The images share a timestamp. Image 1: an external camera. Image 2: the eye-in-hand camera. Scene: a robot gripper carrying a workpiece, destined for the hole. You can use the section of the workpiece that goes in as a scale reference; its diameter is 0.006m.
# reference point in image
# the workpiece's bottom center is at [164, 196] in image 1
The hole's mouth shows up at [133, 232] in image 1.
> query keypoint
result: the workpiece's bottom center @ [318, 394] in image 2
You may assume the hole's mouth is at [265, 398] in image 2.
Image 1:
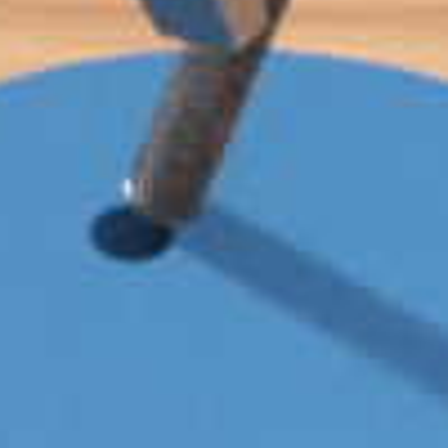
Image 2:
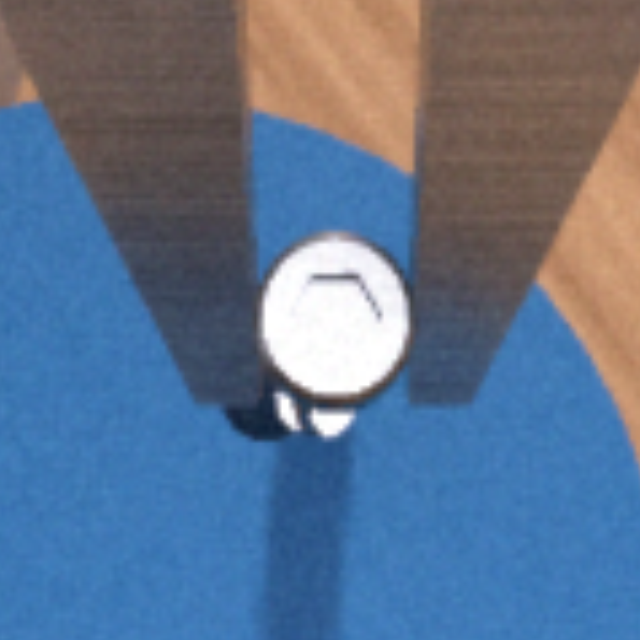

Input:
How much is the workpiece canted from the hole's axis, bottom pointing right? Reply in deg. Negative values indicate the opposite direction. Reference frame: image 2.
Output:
-1.3
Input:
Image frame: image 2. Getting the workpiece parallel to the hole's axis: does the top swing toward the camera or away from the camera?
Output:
Away
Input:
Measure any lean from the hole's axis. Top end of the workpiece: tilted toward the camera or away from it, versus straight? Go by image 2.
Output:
Toward
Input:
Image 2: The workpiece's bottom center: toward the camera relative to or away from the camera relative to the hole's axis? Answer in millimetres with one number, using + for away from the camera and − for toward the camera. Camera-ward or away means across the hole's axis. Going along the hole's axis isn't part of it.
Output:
-0.3
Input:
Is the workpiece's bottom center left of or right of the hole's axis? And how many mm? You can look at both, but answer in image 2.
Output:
3.9 mm right
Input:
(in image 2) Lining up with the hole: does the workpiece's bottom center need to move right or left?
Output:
Left
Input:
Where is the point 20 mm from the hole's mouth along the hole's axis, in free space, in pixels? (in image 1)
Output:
[134, 26]
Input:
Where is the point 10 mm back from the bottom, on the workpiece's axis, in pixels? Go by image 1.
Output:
[199, 110]
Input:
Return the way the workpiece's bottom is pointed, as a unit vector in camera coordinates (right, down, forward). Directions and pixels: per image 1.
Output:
[-0.29, 0.58, 0.76]
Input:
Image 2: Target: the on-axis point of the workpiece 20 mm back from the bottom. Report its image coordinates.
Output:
[327, 355]
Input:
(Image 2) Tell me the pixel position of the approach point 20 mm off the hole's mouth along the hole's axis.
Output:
[253, 269]
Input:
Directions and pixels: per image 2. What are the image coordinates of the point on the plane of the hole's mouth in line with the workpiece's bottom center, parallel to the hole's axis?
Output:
[318, 398]
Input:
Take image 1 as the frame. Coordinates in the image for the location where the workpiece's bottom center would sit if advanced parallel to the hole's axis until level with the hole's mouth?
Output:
[164, 205]
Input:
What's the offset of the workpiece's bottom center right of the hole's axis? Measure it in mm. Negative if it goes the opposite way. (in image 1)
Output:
2.3
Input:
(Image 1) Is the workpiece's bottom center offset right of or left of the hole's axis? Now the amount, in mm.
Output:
2.3 mm right
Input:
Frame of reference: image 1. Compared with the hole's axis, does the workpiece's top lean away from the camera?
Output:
No
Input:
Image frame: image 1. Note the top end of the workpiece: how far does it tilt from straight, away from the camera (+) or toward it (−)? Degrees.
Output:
-7.6°
